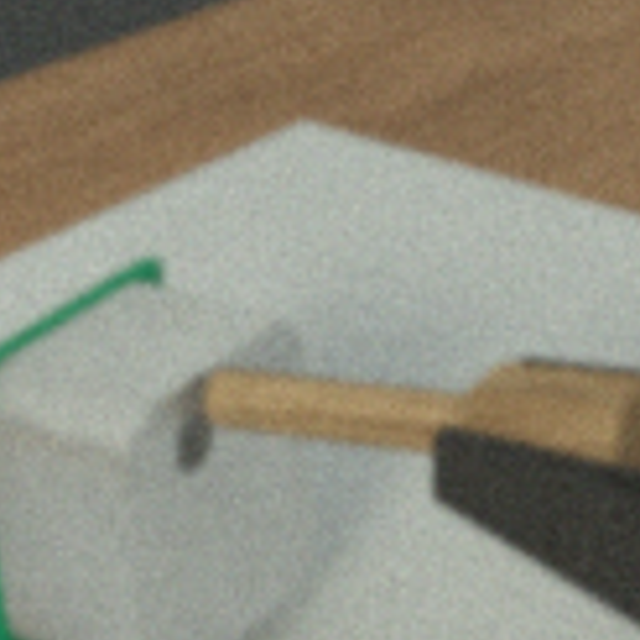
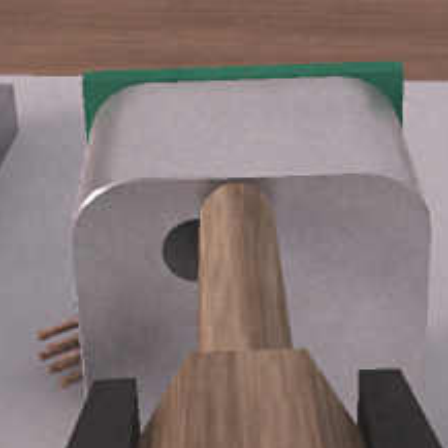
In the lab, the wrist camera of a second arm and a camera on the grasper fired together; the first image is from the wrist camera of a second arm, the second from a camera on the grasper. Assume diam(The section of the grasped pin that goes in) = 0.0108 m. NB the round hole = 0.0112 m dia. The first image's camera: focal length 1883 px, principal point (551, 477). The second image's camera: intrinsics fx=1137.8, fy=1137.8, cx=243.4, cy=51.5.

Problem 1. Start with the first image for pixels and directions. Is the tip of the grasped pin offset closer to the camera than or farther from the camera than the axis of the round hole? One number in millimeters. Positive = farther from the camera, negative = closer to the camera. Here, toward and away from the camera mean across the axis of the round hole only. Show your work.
The first image: leading end at (224, 397), round hole at (195, 443)
The second image: leading end at (237, 218), round hole at (199, 251)
Let g be the gap along the axis, d the offset away from the first image's camera, and s the offset downward in the first image
s ≈ -9.1 mm
In the first image it looks 2.4 mm out along the axis: 0.83 g + 0.55 d + 0.01 s = 2.4
In the second image it looks 5.4 mm across the axis (right is positive): 0.83 d - 0.55 s = 5.4
Solving: g = 2.7 mm, d = 0.5 mm
Answer: 0.5

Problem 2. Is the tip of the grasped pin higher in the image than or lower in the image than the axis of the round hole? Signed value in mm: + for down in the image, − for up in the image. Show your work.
Leading end at (224, 397), round hole at (195, 443)
Gap along the axis ≈ 2.7 mm
Pushed straight in, it lands at (211, 393)
Its miss has a component of 52.1 px up in the image
Scale that way ≈ 5.69 px/mm
Offset = 52.1 / 5.69 = 9.2 mm
Answer: -9.2

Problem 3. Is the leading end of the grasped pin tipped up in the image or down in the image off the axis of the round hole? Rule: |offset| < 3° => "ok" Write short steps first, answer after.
Leading end at (224, 397)
50 mm back along its center line: (466, 426)
If it were straight, that would be at (470, 469)
The difference has a component of 39.4 px up in the image
At about 6.1 px/mm, that's 39.4 / 6.1 = 6.5 mm
Its back end leans asin(6.5 / 50) = 7° that way, so its leading end points down in the image
Answer: Down

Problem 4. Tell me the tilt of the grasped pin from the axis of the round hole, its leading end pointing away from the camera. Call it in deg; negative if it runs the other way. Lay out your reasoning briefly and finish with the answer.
If it were straight, the grasped pin would be seen about 57° from end-on
It's seen about 52° from end-on
Its back end leans 57 - 52 = 5° closer to the camera, so its leading end points farther from the camera
Answer: 5
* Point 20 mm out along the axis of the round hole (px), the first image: (289, 472)
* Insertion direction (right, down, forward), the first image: [-0.89, -0.25, 0.39]
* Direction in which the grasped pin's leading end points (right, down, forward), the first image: [-0.88, -0.11, 0.47]
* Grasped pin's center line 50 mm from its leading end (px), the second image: (248, 411)
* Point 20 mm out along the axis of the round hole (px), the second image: (198, 335)
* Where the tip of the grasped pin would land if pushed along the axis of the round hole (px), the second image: (236, 208)
